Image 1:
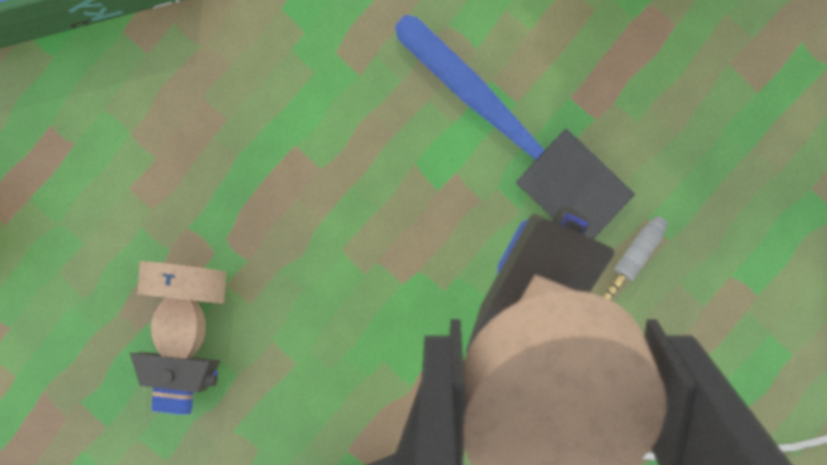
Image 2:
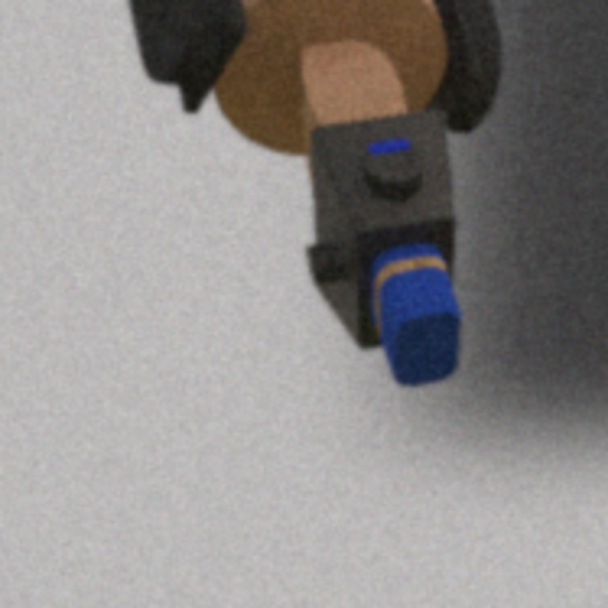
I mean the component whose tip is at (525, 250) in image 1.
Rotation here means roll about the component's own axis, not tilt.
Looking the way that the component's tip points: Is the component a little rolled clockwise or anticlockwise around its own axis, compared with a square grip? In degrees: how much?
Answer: 24 deg clockwise

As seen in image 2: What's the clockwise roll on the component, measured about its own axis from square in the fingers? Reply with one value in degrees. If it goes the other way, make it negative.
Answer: -24

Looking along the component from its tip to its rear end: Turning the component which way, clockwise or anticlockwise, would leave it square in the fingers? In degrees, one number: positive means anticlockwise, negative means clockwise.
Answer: -24

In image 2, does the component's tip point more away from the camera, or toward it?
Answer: toward

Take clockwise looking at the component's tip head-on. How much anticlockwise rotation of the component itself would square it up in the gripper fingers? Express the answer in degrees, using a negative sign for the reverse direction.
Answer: -24
